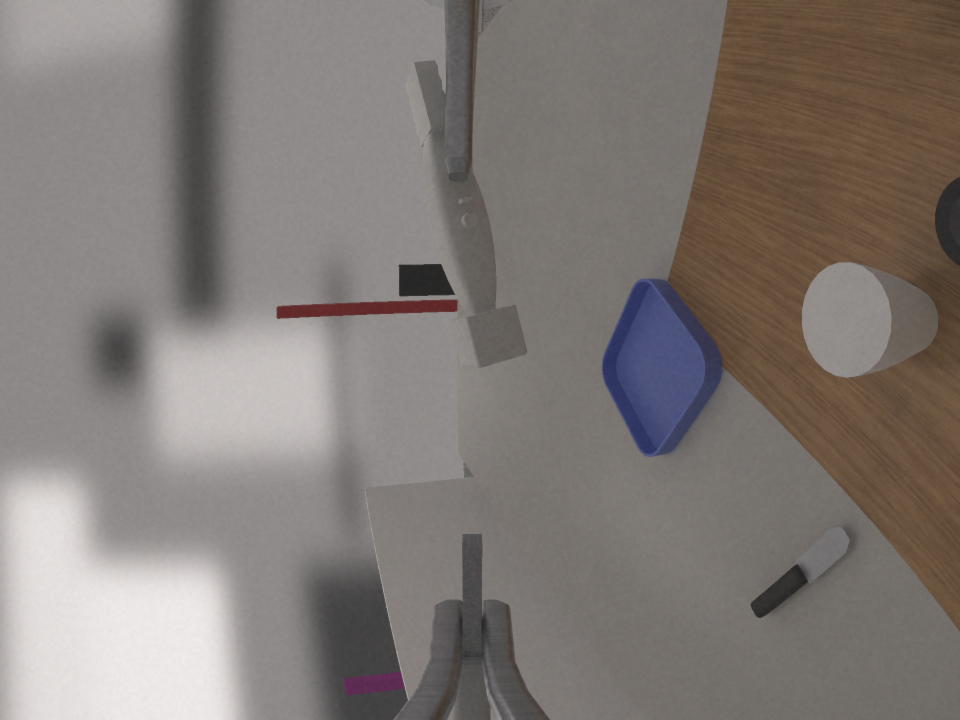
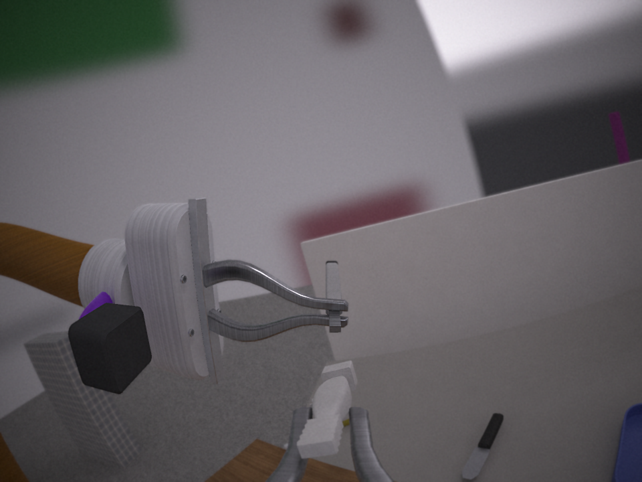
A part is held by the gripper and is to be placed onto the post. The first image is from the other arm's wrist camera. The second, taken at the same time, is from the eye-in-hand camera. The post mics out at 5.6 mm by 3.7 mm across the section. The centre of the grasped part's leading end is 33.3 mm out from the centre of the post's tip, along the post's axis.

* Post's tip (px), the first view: (472, 538)
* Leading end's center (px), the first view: (493, 359)
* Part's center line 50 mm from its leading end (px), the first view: (428, 104)
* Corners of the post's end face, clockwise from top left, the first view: (462, 534), (481, 534), (482, 543), (462, 543)
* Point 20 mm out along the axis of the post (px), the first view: (472, 433)
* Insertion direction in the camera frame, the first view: [-0.01, 1.00, -0.03]
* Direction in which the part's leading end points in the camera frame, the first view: [0.24, 0.96, 0.12]
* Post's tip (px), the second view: (335, 329)
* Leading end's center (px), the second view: (340, 374)
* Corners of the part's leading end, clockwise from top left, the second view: (323, 366), (351, 359), (357, 381), (330, 387)
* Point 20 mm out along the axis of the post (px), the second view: (336, 349)
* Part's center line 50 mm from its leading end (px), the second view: (321, 435)
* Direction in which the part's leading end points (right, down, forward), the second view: [0.16, 0.05, 0.99]
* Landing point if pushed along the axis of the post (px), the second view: (338, 335)
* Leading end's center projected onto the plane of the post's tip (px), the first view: (491, 536)
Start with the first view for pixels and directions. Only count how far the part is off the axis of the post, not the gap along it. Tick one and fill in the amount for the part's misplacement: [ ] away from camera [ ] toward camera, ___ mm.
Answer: Away from camera, 1.6 mm
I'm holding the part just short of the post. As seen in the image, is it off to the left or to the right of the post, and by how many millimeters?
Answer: To the right, 3.7 mm
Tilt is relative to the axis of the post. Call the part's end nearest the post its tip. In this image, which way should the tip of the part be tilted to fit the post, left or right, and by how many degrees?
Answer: Left, 14 degrees
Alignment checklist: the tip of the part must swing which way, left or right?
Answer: left
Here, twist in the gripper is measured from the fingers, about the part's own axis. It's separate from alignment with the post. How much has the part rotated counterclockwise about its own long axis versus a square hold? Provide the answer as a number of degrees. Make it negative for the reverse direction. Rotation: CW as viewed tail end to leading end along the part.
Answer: 16
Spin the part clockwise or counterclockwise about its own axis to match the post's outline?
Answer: Clockwise
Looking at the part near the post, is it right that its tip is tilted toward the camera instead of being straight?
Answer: No
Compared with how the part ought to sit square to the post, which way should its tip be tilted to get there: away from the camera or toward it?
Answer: Toward it
